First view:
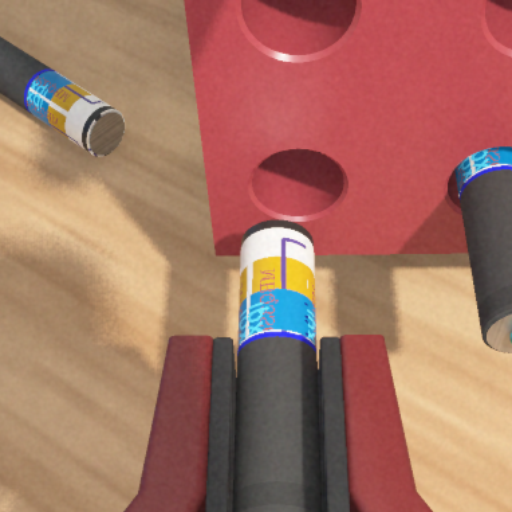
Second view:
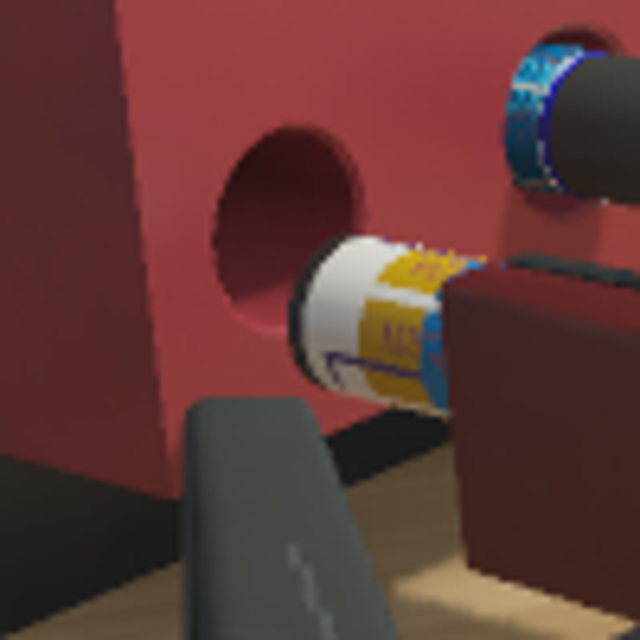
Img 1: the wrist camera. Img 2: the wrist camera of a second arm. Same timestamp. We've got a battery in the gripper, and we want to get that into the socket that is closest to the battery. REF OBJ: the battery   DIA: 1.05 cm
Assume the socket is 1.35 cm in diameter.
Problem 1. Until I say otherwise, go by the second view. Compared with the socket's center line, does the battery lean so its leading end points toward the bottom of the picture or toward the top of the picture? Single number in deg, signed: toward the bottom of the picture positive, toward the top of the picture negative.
0.0

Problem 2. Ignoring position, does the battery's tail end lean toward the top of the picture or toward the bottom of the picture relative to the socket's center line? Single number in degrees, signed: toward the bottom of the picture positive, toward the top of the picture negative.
0.0

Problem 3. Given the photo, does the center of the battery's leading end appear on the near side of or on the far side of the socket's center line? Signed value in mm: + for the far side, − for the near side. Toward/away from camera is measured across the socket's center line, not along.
-1.2

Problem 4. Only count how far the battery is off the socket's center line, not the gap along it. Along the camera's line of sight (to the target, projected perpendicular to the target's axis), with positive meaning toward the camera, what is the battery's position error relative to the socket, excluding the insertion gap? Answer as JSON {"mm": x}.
{"mm": 1.2}
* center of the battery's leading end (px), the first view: (277, 242)
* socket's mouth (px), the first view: (298, 187)
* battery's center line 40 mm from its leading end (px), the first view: (277, 500)
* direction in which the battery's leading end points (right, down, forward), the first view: [0.00, -0.84, 0.54]
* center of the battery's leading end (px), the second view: (339, 311)
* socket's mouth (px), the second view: (290, 230)
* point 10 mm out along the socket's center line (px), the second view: (395, 251)
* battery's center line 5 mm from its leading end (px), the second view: (392, 323)
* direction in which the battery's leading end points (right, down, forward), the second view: [-0.66, -0.07, 0.75]
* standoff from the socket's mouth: 7.3 mm
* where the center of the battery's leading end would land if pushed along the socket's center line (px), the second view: (263, 295)
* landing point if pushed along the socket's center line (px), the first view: (277, 205)
